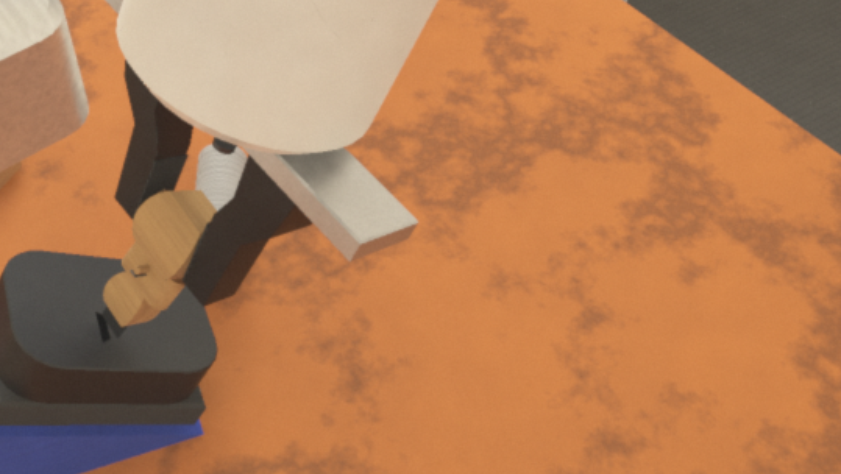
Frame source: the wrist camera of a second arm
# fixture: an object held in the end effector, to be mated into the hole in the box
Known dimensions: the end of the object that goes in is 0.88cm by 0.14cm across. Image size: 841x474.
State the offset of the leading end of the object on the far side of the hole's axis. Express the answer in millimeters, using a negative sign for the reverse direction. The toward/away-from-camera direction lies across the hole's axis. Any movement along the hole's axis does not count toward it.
-0.7
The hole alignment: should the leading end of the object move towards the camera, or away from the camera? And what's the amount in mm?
0.7 mm away
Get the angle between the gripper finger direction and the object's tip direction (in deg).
15
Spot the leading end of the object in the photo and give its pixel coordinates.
(111, 326)
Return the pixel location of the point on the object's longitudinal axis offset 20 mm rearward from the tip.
(149, 277)
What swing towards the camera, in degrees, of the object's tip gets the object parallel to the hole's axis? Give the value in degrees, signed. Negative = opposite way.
-5
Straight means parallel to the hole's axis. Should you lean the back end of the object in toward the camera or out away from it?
toward
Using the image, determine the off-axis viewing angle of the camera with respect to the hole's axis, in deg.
46
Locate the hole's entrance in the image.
(103, 326)
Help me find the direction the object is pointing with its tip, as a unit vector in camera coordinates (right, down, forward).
[-0.59, 0.69, 0.41]
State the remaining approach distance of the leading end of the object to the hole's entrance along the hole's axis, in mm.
2.2 mm
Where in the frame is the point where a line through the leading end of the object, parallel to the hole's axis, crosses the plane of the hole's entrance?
(108, 331)
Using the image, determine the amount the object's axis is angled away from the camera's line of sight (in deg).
51
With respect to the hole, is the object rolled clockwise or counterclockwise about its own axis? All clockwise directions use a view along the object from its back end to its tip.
counterclockwise
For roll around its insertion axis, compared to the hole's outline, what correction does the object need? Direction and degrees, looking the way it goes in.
Clockwise 21°
